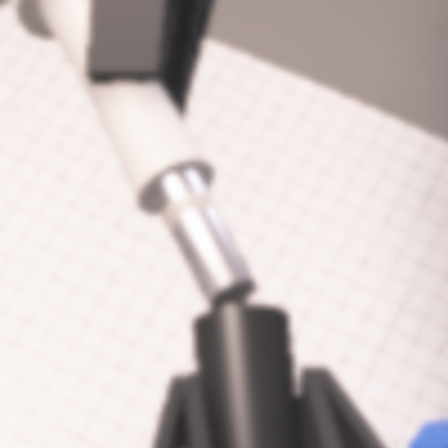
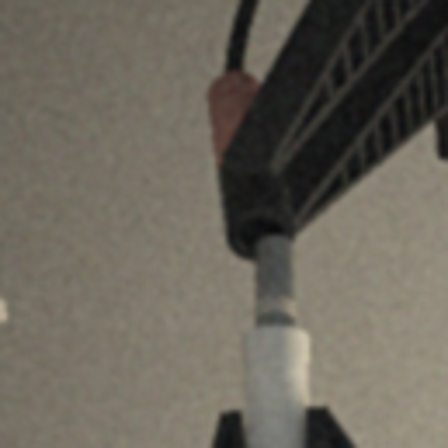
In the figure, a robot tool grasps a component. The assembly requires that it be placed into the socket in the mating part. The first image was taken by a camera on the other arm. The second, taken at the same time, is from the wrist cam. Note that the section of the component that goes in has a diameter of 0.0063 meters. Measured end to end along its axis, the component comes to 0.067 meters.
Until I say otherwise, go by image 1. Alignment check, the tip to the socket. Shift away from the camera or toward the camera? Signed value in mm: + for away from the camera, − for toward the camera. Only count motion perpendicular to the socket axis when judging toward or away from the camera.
+1.9

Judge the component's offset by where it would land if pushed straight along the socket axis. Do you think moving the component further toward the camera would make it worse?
Yes

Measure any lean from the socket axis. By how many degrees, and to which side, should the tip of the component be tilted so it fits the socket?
20° to the left

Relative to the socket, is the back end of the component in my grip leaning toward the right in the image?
No

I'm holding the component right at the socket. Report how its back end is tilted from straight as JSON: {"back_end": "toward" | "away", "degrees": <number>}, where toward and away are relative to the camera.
{"back_end": "away", "degrees": 8}

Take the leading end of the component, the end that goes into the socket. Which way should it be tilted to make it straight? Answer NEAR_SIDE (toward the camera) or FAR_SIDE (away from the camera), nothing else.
FAR_SIDE
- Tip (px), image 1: (233, 296)
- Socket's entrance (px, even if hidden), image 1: (240, 320)
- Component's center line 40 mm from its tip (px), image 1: (107, 59)
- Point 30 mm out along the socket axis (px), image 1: (218, 96)
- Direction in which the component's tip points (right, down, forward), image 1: [0.41, 0.85, -0.33]
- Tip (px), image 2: (274, 245)
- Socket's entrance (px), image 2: (261, 235)
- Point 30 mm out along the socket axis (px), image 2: (285, 371)
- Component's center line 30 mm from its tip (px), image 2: (275, 422)
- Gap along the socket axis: 2.3 mm
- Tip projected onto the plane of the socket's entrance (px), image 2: (272, 236)
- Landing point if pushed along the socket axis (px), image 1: (235, 315)

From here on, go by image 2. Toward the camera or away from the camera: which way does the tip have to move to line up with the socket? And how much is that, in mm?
Toward, 0.7 mm
